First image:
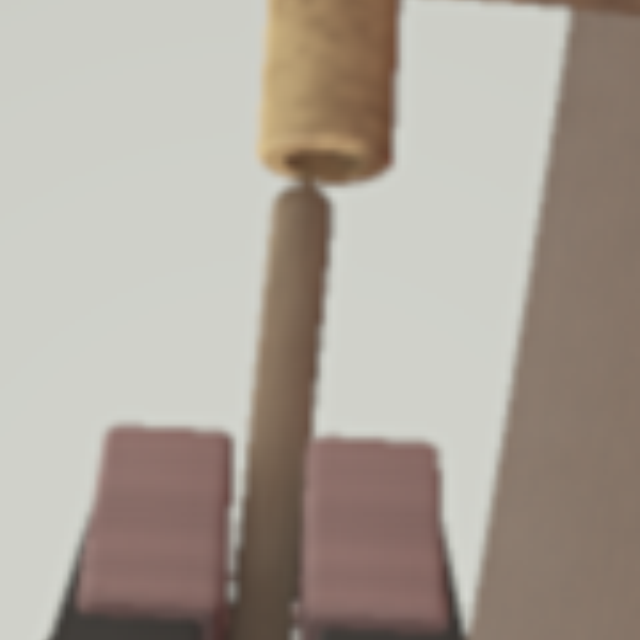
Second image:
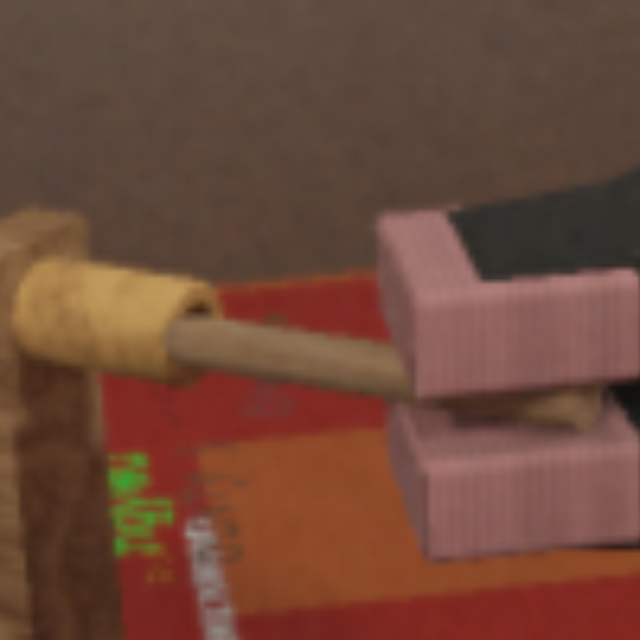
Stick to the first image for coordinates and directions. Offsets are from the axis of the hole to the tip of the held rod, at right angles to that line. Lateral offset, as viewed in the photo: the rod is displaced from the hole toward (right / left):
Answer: Left

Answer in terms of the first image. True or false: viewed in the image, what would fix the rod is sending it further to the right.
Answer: True

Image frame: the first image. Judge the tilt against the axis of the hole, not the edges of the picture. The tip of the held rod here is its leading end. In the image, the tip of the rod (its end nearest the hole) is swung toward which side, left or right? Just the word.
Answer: right

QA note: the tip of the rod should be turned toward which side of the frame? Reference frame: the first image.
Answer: Left

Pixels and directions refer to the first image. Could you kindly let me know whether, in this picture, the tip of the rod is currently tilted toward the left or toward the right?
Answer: The tip is tilted toward the right.

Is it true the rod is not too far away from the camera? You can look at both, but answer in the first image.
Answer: No

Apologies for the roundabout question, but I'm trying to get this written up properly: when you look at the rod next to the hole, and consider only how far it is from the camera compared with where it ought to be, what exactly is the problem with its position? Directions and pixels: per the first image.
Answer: It's too far from the camera
